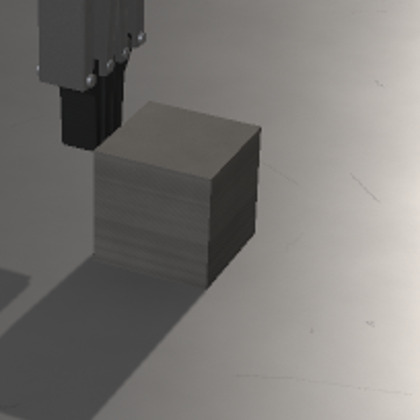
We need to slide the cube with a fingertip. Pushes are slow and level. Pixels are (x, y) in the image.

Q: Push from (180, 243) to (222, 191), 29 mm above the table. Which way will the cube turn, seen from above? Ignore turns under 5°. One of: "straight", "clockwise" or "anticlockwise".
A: anticlockwise
